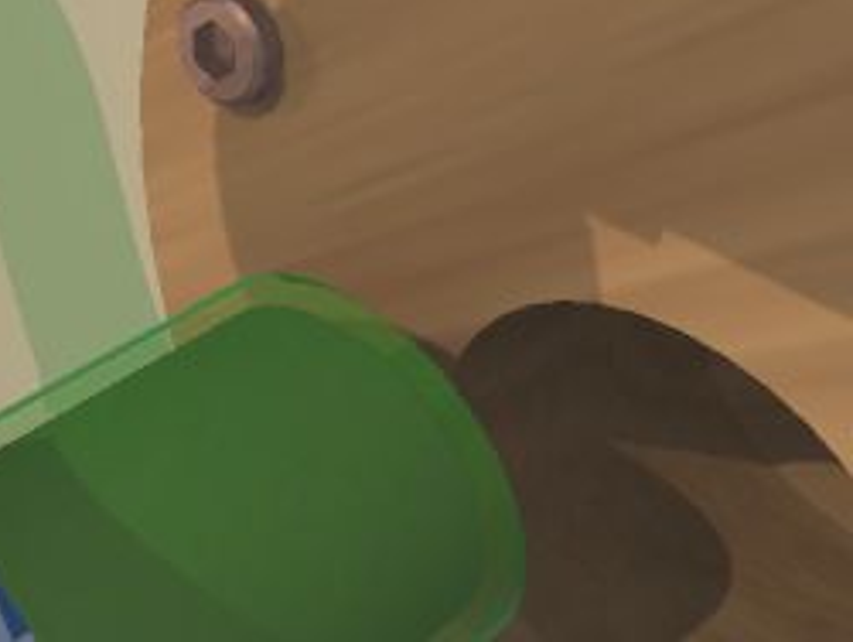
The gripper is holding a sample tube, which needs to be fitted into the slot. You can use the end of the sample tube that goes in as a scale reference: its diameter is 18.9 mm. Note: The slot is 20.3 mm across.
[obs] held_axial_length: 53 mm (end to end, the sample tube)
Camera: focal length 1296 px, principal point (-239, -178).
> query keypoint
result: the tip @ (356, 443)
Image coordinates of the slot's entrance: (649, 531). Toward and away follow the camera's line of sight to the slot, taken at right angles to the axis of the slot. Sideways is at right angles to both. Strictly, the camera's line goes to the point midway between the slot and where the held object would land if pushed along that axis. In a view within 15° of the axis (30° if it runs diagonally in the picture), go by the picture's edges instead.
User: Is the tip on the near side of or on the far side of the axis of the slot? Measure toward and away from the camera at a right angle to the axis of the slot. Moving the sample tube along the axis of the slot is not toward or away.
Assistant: Far side
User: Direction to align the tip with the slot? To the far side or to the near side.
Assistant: Near side
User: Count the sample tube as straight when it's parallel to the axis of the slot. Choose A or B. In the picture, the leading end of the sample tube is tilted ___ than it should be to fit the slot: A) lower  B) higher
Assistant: B
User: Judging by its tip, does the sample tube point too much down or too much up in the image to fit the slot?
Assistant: up
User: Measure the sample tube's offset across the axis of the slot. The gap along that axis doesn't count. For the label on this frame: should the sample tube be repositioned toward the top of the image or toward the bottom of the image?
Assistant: Bottom
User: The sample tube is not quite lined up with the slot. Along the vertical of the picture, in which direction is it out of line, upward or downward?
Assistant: Upward
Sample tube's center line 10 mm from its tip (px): (224, 533)
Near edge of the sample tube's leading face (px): (453, 385)
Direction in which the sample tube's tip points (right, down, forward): [0.86, -0.21, 0.47]
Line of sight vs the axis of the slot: 41 deg
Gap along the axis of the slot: 4.2 mm
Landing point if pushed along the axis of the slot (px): (409, 419)
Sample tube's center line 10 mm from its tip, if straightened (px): (216, 507)
